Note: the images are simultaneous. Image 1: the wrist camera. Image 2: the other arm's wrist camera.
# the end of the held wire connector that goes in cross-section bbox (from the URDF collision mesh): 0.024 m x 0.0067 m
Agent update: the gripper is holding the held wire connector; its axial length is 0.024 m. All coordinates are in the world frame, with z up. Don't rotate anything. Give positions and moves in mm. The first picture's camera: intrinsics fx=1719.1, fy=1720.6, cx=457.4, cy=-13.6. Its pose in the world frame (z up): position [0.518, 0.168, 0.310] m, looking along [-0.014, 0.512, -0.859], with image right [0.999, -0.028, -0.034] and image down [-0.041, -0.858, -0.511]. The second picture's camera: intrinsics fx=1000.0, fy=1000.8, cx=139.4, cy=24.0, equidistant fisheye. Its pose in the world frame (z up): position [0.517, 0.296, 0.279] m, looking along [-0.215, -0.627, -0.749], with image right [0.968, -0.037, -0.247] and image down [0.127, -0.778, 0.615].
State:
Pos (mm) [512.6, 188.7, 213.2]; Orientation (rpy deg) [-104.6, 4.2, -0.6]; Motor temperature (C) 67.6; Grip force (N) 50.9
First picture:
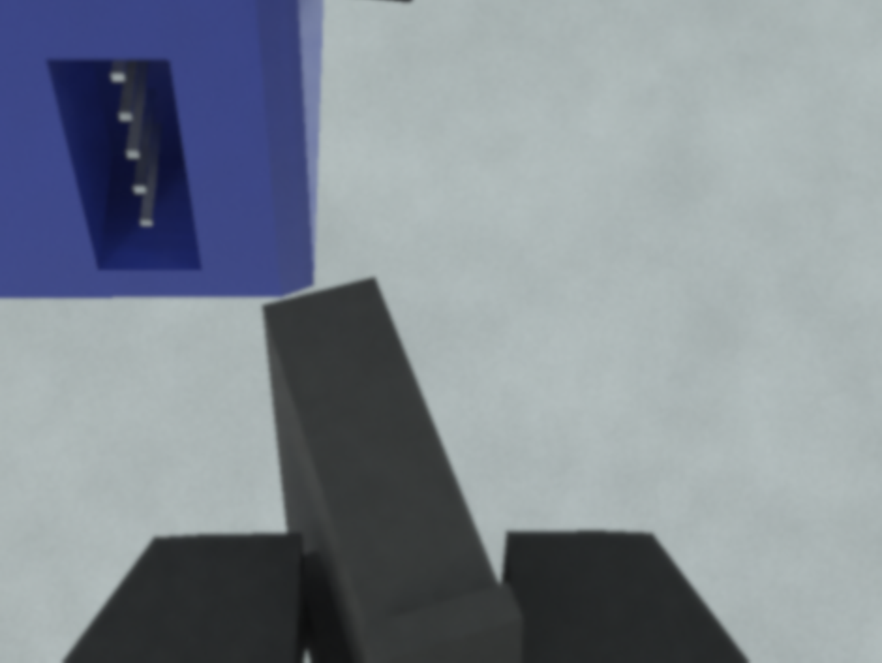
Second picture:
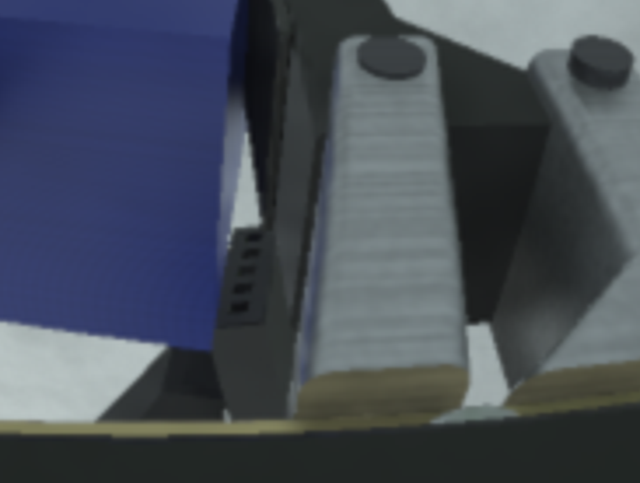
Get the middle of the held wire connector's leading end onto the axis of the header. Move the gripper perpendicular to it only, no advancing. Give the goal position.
[500.2, 189.6, 219.3]
